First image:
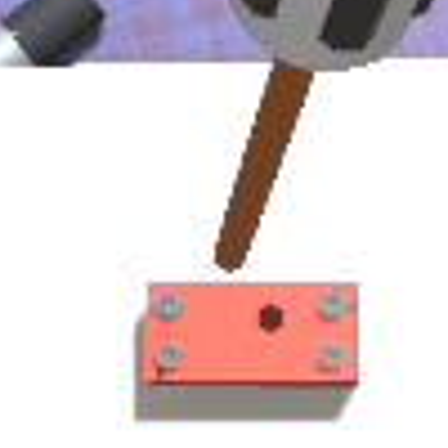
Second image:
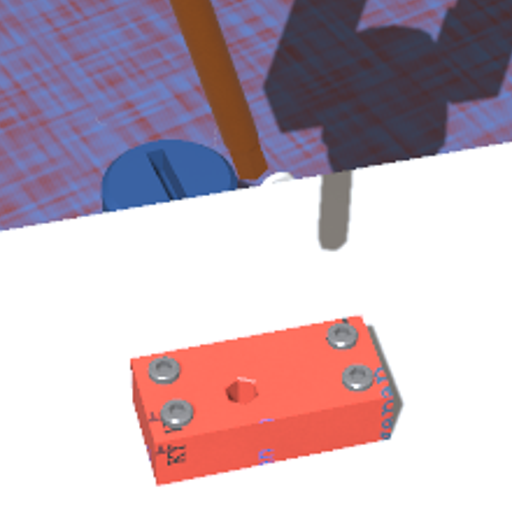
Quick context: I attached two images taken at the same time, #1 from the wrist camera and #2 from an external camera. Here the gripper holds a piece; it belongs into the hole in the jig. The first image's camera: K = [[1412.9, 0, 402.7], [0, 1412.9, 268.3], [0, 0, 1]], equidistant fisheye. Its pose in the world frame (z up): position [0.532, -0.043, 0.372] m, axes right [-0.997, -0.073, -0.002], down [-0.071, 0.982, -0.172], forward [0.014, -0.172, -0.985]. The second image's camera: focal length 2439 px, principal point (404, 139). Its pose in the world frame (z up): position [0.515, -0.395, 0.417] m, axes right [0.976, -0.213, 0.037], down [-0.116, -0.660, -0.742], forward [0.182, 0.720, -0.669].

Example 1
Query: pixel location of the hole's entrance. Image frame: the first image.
(270, 318)

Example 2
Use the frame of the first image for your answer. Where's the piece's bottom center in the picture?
(228, 258)

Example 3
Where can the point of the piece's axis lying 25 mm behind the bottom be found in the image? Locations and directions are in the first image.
(248, 198)

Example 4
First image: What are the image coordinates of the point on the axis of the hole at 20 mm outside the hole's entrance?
(260, 305)

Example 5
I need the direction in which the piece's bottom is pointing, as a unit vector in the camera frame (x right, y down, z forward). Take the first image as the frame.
[-0.24, 0.38, 0.89]

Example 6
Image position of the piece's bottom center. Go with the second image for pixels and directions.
(251, 167)

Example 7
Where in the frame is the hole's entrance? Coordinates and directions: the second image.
(241, 390)

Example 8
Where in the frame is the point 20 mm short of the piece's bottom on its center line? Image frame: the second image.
(229, 106)

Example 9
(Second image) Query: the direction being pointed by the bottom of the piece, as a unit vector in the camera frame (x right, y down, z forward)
[0.14, 0.52, 0.84]

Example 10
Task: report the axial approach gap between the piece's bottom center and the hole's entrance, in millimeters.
60.0 mm

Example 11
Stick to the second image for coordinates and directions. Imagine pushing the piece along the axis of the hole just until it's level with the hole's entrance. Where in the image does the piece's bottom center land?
(253, 398)

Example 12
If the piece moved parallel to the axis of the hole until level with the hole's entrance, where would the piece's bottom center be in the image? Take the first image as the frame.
(262, 307)

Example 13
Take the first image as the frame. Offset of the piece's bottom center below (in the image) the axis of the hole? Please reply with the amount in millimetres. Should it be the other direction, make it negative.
-2.5

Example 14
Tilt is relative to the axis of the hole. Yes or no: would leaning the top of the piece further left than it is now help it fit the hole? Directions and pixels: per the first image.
yes

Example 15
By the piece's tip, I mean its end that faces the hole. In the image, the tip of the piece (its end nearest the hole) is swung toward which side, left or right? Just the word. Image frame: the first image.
left

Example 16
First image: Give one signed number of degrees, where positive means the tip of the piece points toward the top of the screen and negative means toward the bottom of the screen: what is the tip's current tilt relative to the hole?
-13
